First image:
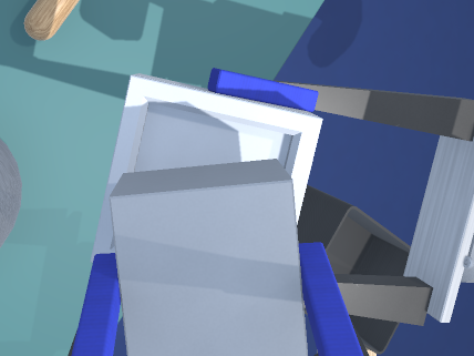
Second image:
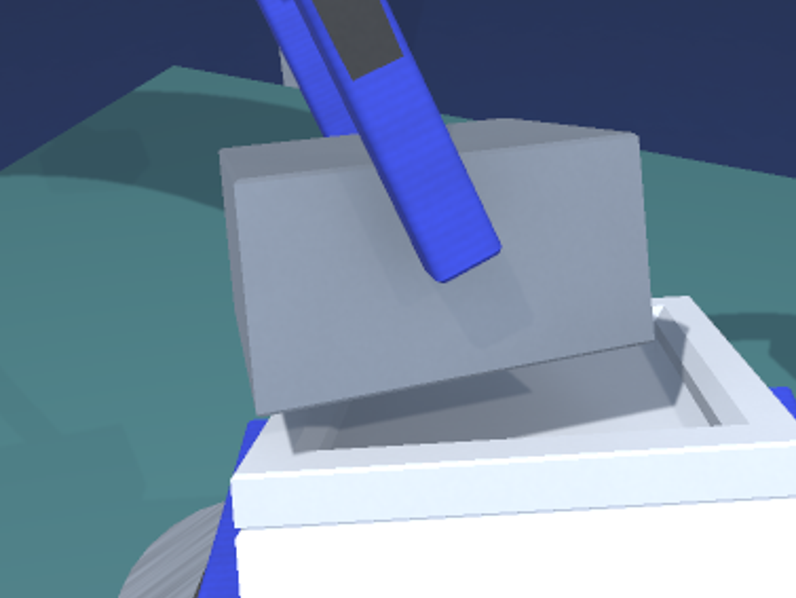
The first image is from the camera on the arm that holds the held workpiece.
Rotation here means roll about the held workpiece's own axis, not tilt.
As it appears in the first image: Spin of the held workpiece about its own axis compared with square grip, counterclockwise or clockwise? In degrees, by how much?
Counterclockwise, 2°
